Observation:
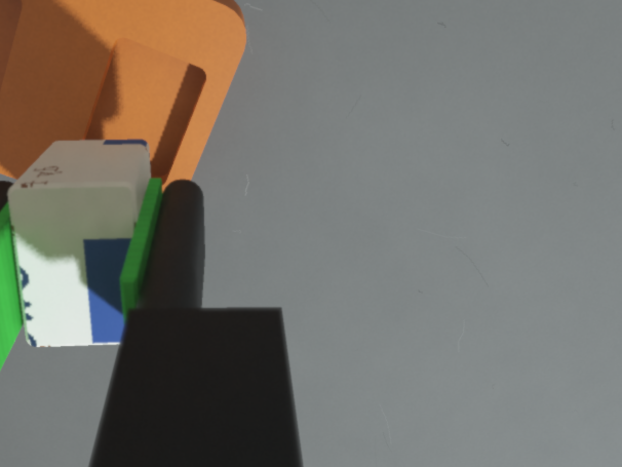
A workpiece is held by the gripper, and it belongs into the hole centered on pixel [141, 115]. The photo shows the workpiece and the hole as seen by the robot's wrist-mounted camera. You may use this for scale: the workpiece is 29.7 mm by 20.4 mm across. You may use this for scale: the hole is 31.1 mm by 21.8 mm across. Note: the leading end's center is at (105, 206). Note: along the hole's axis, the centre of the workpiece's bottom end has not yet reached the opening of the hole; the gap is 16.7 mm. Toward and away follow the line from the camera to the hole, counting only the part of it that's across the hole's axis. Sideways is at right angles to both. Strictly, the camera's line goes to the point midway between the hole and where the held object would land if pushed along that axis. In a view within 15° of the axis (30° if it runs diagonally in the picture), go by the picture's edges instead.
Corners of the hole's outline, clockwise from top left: (116, 34), (209, 71), (163, 189), (76, 157)
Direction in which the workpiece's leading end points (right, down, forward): [-0.05, -0.31, 0.95]
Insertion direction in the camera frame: [-0.01, -0.41, 0.91]
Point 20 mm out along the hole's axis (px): (128, 144)

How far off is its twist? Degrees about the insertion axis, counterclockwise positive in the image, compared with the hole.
+23

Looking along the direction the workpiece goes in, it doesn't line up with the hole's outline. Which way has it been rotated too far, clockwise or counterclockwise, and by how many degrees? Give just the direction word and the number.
counterclockwise 23

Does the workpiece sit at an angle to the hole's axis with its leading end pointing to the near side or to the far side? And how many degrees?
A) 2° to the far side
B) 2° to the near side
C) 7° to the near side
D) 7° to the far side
D

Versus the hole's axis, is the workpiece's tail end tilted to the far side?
No

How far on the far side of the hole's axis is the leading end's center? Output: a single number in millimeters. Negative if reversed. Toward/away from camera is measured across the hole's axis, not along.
+16.6

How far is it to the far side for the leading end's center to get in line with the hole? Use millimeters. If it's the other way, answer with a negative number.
-16.6
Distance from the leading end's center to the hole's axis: 16.6 mm
